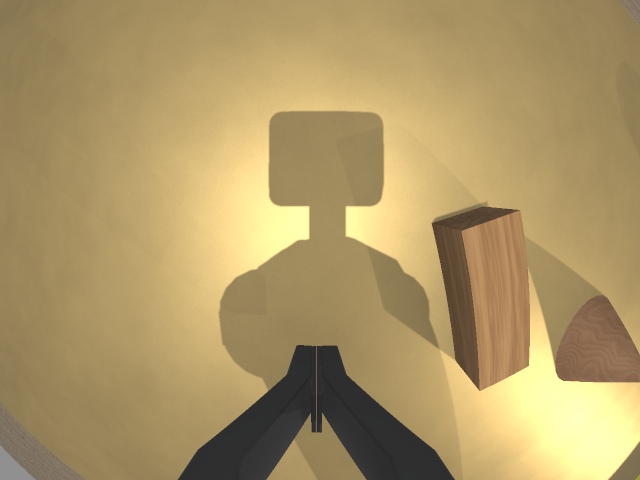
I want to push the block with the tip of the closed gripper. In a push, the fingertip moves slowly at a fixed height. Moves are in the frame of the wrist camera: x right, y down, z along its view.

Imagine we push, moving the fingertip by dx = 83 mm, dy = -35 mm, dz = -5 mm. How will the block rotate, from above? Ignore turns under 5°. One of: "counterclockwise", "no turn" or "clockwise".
clockwise

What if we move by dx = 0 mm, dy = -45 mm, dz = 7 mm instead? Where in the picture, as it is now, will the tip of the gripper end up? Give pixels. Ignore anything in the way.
(316, 255)

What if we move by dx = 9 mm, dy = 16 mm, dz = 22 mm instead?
(335, 375)

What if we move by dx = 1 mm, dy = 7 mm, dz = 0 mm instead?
(319, 379)

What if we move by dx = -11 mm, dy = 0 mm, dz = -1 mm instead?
(289, 365)

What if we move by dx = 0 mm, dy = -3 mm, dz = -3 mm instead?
(316, 359)
